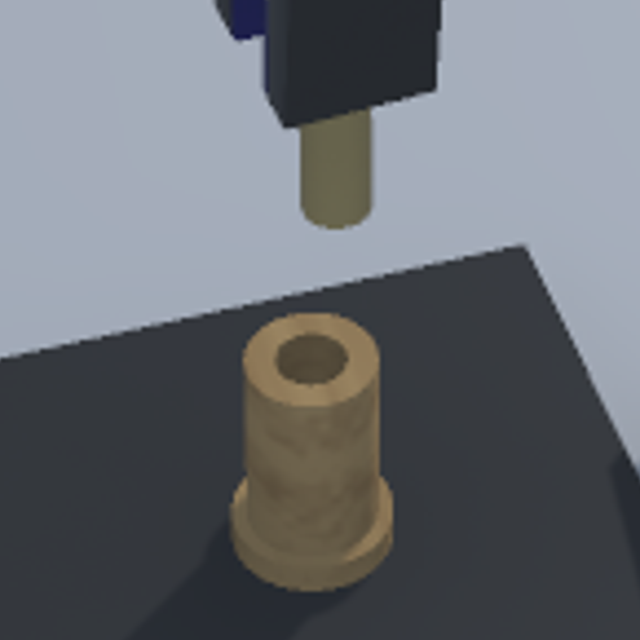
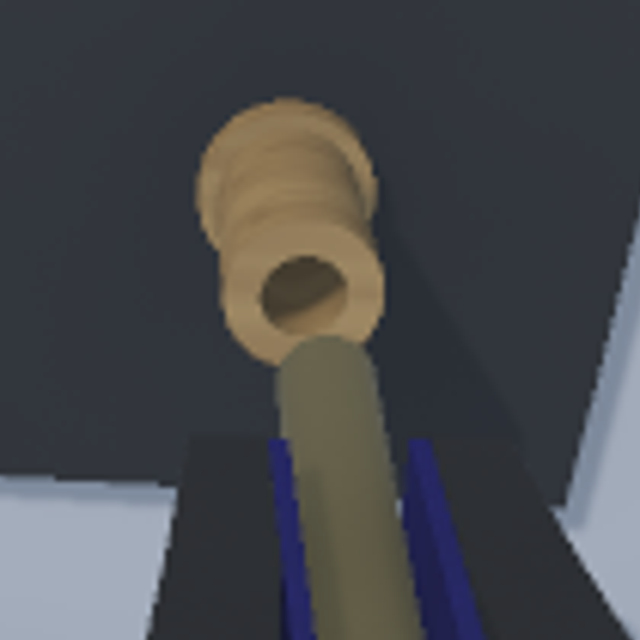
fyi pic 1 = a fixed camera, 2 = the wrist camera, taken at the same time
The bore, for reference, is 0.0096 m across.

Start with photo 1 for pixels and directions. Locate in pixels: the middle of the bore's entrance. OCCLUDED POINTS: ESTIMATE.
(311, 359)
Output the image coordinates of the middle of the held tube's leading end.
(336, 205)
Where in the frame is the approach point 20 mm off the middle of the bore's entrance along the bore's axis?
(310, 245)
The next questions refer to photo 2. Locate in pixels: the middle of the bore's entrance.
(304, 296)
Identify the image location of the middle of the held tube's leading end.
(325, 378)
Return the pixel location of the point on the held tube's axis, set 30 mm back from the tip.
(349, 559)
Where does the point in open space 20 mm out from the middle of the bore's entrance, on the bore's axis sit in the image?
(319, 385)
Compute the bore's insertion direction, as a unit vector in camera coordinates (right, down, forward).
[0.00, -0.57, 0.82]
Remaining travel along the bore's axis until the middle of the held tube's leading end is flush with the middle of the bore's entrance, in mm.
25.6 mm
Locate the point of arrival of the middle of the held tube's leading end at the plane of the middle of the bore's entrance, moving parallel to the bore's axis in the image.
(304, 265)
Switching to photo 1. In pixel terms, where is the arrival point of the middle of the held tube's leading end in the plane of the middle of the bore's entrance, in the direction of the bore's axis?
(337, 351)
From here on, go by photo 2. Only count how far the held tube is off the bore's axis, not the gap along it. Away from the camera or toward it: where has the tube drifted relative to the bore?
Toward it
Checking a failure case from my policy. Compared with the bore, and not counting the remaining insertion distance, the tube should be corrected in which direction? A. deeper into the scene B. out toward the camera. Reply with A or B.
A
